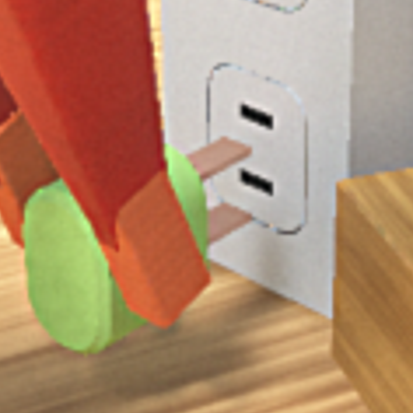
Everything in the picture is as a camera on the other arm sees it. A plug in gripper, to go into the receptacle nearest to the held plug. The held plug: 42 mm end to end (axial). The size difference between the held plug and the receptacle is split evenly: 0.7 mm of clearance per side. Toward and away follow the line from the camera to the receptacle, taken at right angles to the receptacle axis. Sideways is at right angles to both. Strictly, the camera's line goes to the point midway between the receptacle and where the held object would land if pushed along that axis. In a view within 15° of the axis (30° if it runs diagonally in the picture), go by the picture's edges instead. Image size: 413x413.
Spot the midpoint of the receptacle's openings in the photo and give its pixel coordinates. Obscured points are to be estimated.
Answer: [256, 149]
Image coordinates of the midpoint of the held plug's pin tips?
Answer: [239, 177]
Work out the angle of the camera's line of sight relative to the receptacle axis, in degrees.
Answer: 49
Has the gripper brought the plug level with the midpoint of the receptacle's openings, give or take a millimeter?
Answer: no
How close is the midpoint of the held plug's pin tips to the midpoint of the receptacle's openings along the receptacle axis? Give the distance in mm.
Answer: 5.3 mm
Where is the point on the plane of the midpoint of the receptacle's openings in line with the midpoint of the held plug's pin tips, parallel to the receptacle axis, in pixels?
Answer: [260, 167]
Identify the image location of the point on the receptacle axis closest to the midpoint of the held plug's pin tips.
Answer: [235, 159]
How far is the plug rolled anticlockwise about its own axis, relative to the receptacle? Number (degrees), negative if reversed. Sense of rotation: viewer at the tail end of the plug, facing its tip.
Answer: 0
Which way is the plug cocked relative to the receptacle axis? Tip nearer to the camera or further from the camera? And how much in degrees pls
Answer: 2° further
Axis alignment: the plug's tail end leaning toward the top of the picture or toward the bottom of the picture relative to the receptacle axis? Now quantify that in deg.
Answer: 1° down
